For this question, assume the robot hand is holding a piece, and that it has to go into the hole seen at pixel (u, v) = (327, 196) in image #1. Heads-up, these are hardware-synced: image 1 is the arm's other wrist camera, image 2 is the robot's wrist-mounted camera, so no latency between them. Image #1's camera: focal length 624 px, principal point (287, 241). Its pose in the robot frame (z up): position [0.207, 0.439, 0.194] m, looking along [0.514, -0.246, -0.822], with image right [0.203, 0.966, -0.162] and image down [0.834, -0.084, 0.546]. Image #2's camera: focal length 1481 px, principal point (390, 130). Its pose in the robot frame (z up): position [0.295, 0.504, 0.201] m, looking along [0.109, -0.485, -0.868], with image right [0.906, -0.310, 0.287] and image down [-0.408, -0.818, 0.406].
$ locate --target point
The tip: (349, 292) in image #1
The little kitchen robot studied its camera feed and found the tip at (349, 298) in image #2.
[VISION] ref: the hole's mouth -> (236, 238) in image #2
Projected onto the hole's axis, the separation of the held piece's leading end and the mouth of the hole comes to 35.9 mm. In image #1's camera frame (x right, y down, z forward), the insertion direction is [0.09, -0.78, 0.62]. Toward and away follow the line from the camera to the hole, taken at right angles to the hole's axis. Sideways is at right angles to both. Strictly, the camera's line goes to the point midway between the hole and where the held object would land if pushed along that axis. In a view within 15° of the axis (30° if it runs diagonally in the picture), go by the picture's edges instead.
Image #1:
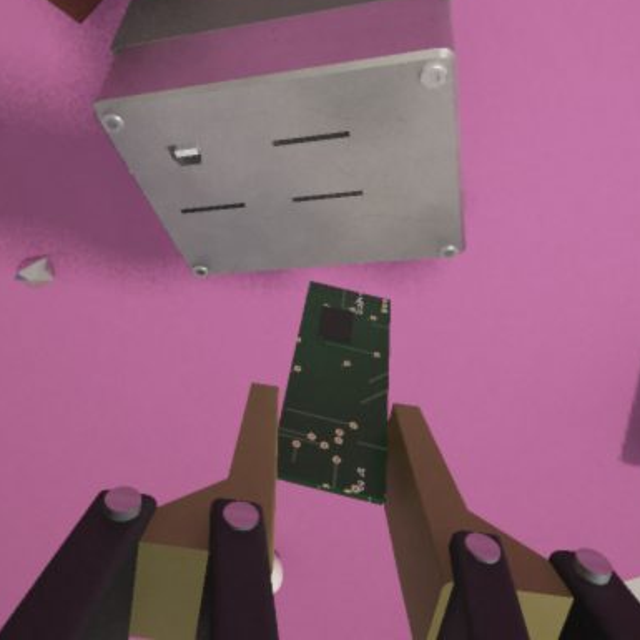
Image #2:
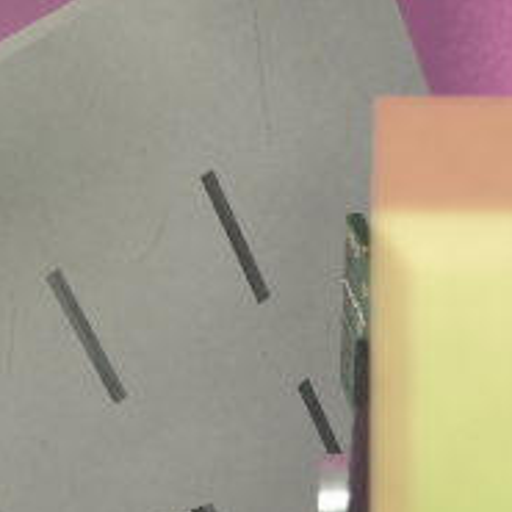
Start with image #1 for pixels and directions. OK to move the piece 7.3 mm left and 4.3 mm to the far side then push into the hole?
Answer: No. Tilt the piece's rear end 3.4 degrees right and 19.9 degrees to the far side, pivoting on its tip. Turn it 21.9 degrees counterclockwise, as seen from its rear end. Then make that move, and push it straight in.
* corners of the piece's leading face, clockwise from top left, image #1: (309, 280), (390, 299), (389, 304), (308, 285)
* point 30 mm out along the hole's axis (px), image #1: (321, 280)
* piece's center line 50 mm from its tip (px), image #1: (330, 453)
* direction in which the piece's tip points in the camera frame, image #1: [0.15, -0.52, 0.84]
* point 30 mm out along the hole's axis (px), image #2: (362, 322)
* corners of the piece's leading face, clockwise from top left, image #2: (345, 213), (360, 212), (353, 379), (339, 381)
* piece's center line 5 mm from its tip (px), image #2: (360, 323)
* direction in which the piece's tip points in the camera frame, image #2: [-0.25, -0.41, 0.88]
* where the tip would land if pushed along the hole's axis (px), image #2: (196, 199)
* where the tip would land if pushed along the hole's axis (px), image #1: (353, 187)
